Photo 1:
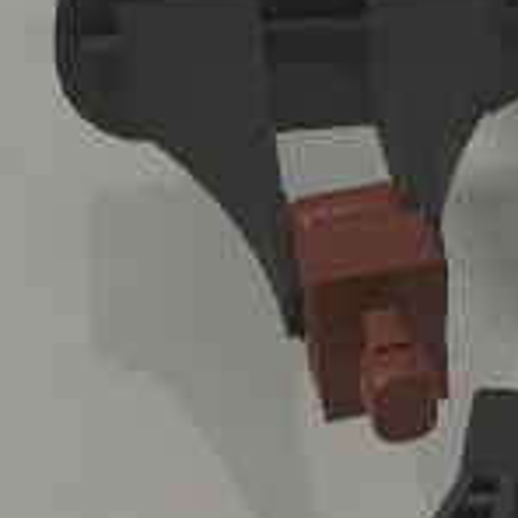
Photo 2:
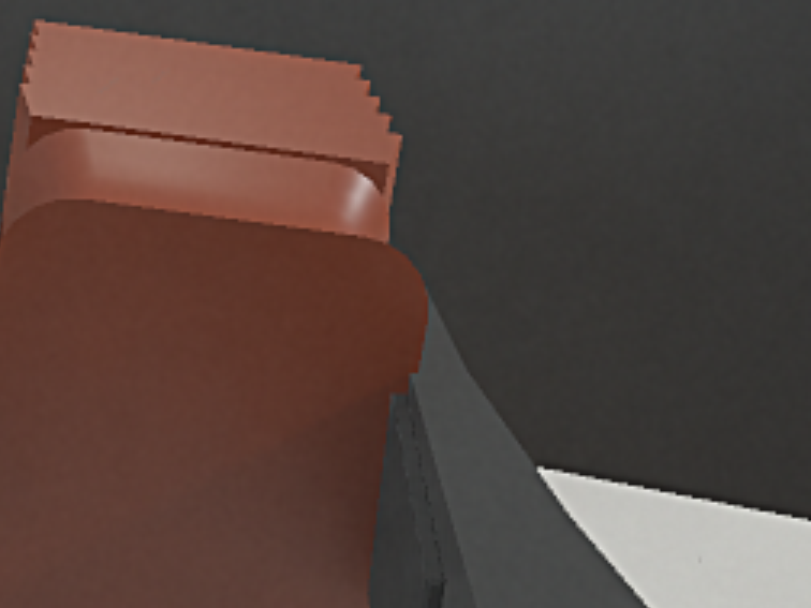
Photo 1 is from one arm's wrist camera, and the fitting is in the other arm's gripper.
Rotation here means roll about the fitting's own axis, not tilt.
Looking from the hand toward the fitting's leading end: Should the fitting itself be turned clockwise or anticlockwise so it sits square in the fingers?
Anticlockwise
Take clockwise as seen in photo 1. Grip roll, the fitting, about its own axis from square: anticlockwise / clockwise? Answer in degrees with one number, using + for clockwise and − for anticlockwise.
-3
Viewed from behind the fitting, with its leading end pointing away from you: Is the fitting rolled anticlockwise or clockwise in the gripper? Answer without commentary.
Clockwise
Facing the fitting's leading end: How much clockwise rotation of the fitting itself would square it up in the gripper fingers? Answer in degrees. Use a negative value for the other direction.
3
